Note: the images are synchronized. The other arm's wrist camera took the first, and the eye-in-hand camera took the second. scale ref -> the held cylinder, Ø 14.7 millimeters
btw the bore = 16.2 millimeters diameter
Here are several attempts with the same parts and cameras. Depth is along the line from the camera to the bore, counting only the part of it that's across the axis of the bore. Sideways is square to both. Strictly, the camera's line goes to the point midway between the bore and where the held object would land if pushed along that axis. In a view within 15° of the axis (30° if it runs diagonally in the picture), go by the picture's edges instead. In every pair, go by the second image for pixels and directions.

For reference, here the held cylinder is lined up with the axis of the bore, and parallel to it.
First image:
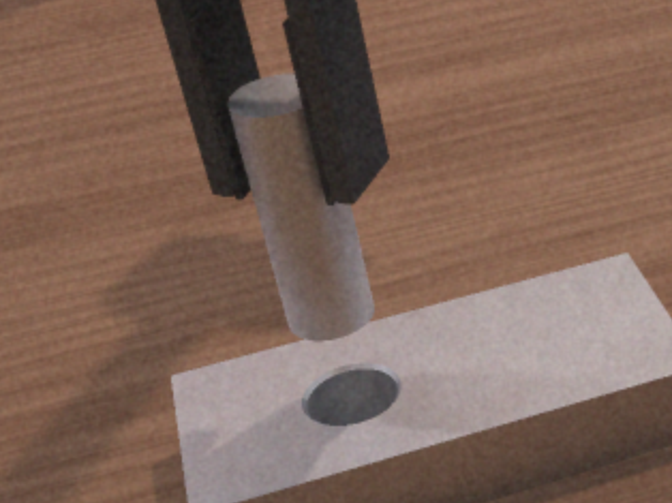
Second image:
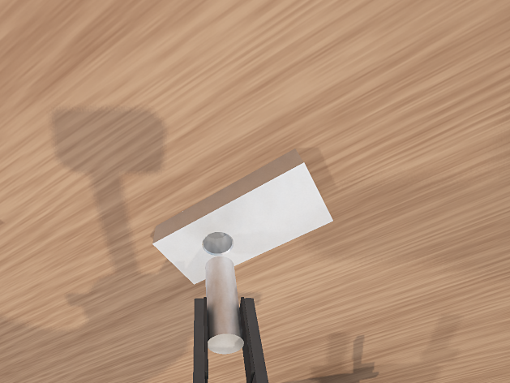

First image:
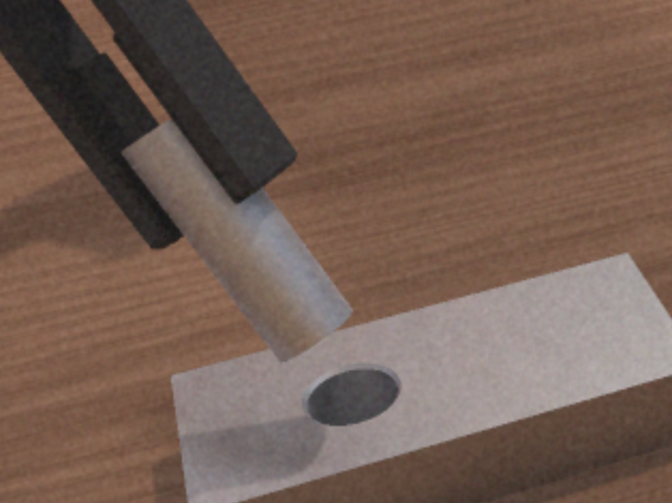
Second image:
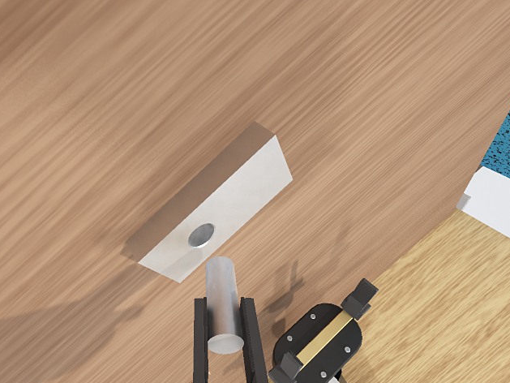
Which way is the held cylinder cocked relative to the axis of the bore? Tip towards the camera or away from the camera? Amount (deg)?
Away, 22°
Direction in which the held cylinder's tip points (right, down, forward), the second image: [-0.01, -0.60, 0.80]

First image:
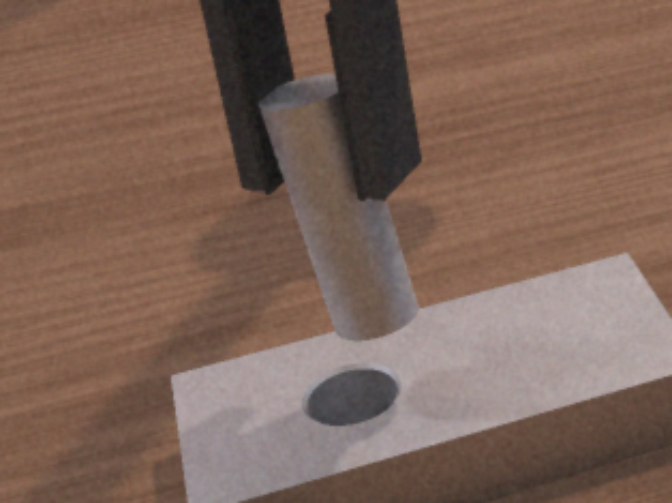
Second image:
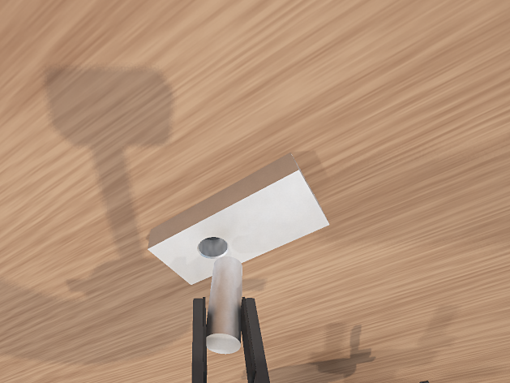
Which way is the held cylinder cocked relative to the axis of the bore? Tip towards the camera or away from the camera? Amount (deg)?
Away, 5°
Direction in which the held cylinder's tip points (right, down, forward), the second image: [0.12, -0.59, 0.80]
